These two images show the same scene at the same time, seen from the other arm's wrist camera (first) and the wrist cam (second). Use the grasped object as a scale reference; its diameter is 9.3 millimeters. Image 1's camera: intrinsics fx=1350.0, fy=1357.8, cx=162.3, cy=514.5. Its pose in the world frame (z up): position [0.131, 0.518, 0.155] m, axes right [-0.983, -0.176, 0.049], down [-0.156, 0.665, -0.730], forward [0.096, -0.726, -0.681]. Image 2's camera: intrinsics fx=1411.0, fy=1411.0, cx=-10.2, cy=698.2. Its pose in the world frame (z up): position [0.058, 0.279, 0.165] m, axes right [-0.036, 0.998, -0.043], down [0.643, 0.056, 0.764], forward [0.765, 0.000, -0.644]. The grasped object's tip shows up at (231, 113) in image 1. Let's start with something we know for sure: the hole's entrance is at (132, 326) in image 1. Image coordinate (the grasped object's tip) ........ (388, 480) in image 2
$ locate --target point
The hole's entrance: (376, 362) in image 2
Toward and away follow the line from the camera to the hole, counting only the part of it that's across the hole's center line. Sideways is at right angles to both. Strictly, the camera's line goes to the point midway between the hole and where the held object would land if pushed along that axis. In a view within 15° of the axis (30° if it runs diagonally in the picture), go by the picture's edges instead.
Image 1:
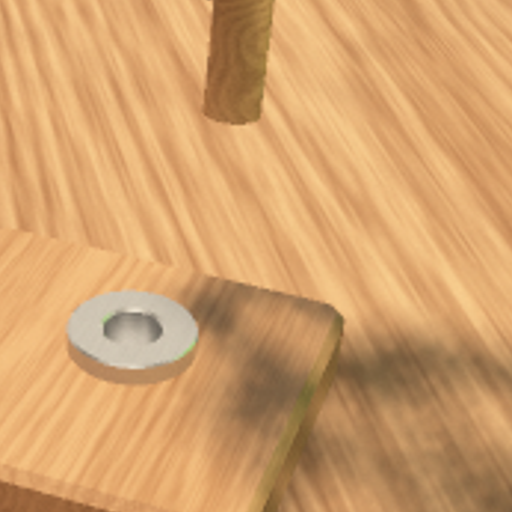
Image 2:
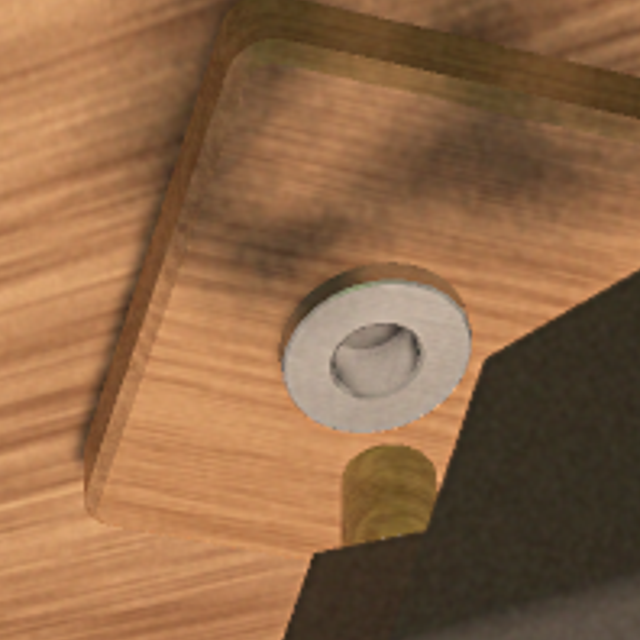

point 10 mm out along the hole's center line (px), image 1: (134, 278)
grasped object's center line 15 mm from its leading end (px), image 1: (242, 17)
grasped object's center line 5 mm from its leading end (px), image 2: (389, 513)
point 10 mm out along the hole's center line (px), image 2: (387, 412)
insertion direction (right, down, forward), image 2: [0.04, -0.76, 0.64]
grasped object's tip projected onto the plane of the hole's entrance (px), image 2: (343, 265)
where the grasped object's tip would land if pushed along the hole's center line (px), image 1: (213, 314)
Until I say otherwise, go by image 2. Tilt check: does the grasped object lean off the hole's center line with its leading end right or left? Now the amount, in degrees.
right, 6°
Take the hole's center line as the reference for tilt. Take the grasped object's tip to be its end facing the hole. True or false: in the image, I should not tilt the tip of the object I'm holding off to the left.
False
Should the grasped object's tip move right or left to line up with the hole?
right
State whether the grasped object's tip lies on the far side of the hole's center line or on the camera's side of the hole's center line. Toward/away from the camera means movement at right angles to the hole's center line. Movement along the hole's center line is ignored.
camera's side
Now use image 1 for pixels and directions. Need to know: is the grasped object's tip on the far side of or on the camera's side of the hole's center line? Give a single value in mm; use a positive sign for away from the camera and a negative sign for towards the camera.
5.4
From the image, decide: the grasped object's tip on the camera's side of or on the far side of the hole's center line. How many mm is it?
far side, 5.4 mm
